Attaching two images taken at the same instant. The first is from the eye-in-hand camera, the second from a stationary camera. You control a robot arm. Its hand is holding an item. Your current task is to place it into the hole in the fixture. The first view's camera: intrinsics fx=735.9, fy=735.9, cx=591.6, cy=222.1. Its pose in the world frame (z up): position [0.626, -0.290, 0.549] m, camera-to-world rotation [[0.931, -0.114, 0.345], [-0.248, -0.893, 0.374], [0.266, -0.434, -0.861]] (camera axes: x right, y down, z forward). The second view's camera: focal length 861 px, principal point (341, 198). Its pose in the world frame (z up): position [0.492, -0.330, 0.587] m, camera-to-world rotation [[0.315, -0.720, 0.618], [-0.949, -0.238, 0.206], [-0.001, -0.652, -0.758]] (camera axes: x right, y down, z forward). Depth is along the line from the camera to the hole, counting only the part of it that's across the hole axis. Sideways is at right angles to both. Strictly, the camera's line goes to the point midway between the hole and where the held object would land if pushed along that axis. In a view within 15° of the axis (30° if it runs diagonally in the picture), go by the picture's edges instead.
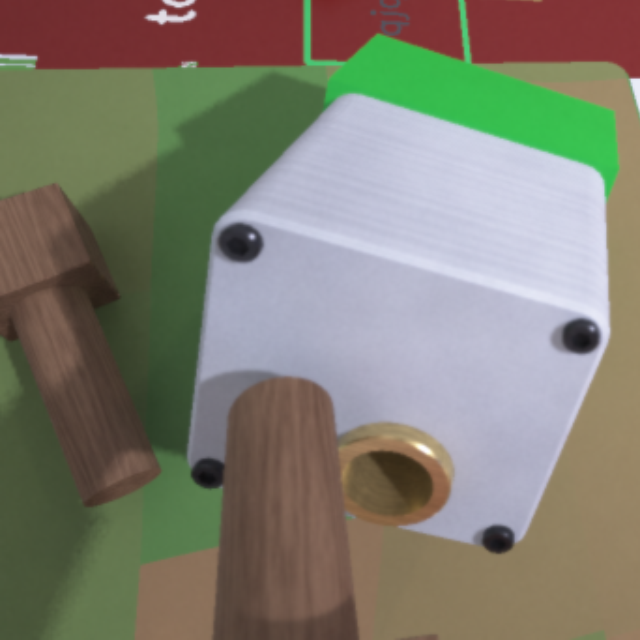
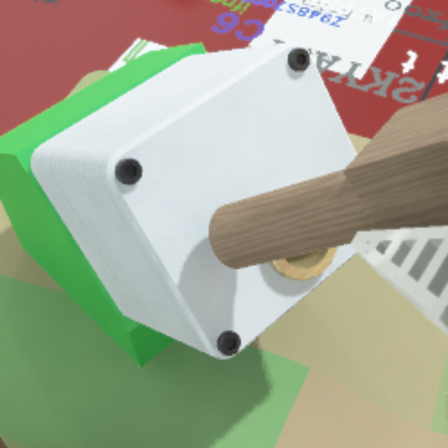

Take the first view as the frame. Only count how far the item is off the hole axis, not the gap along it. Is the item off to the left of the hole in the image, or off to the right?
It's off to the left.
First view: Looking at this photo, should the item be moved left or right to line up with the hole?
It should be moved right.
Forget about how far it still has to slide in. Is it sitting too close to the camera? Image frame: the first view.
Yes
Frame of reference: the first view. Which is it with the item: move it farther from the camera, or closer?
Move it farther from the camera, 13.2 mm.
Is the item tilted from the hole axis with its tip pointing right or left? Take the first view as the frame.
left
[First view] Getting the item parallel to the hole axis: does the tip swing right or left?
right
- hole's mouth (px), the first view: (387, 484)
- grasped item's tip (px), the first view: (282, 416)
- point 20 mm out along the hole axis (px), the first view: (359, 574)
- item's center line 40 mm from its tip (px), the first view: (286, 616)
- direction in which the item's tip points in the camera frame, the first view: [-0.36, -0.45, 0.82]
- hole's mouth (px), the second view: (305, 237)
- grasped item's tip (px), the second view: (233, 236)
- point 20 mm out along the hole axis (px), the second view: (347, 245)
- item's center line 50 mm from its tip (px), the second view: (381, 197)
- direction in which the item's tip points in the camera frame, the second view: [-0.76, 0.20, 0.62]
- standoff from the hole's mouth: 4.4 mm
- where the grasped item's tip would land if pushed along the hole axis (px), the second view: (225, 234)
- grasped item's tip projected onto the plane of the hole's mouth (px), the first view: (291, 399)
